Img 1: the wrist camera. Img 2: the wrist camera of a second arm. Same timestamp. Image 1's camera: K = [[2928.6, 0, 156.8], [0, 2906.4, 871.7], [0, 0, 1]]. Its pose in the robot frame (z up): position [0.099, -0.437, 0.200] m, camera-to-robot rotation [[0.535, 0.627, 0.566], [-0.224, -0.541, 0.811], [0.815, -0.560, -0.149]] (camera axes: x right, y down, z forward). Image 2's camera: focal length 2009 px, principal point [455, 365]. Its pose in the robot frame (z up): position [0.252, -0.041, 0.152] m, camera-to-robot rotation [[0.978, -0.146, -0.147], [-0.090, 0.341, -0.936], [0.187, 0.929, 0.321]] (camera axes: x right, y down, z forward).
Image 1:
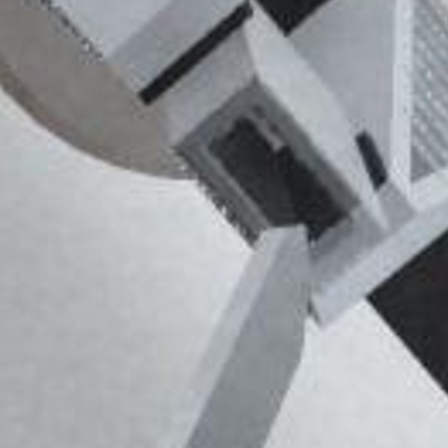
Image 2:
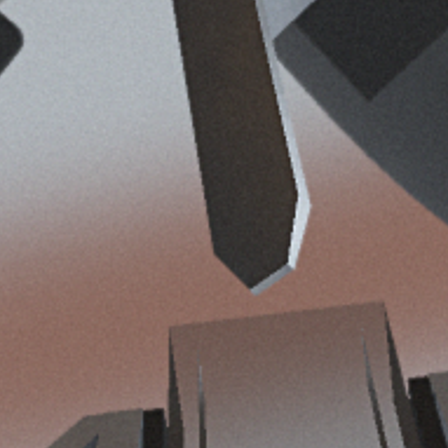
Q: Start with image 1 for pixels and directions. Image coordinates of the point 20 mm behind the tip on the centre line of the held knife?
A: [252, 361]
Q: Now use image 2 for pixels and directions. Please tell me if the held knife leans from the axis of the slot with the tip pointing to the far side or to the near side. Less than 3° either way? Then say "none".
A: far side
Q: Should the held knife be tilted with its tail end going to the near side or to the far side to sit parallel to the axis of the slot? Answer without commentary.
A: far side
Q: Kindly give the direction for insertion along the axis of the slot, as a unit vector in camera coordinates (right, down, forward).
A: [0.13, 0.40, -0.91]
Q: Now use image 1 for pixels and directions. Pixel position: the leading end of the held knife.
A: [302, 251]
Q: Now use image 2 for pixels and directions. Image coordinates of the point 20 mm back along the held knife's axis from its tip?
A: [248, 161]
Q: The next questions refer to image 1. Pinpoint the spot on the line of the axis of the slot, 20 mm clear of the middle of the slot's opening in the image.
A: [299, 252]
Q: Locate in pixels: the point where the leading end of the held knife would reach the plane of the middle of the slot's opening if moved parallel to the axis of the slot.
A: [284, 187]
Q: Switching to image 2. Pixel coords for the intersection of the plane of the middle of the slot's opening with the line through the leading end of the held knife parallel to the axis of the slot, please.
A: [281, 365]
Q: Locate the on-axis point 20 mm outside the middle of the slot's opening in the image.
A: [272, 279]
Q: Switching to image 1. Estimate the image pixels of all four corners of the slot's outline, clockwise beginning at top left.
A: [207, 149], [254, 109], [356, 231], [310, 270]
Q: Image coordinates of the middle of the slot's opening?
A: [282, 190]
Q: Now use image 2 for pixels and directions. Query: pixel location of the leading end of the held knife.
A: [271, 279]
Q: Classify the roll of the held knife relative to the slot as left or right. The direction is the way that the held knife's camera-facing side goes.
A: left
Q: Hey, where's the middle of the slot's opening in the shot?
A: [282, 362]
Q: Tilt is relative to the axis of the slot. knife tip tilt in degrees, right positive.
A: 3
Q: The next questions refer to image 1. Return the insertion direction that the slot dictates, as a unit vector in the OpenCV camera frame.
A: [-0.03, -0.46, 0.89]
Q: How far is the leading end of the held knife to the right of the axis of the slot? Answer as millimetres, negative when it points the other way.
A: 0
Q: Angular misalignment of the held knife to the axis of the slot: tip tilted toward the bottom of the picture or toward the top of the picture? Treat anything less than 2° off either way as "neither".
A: up
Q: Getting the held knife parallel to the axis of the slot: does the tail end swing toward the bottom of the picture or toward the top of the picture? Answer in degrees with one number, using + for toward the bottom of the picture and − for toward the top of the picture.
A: -9
